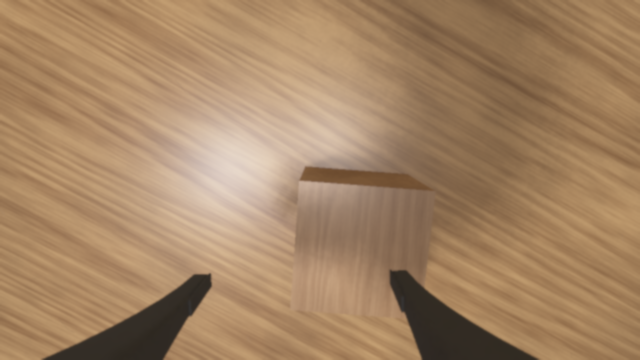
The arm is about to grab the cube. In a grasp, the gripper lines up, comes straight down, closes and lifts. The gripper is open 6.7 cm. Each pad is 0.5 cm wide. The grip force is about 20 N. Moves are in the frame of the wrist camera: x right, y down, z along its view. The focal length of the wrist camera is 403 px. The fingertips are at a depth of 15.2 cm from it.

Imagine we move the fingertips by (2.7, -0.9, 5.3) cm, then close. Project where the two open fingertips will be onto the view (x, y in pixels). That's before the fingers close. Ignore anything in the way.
(292, 236) and (424, 234)

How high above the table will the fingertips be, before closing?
3.4 cm

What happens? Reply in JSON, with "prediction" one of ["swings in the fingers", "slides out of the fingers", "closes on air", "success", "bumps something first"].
{"prediction": "success"}

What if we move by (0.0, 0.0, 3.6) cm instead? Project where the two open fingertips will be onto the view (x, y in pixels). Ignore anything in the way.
(232, 260) and (376, 257)

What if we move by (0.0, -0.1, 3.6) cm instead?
(232, 258) and (375, 255)

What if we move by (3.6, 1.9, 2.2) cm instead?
(307, 311) and (463, 309)

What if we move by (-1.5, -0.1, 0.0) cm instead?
(173, 276) and (350, 272)
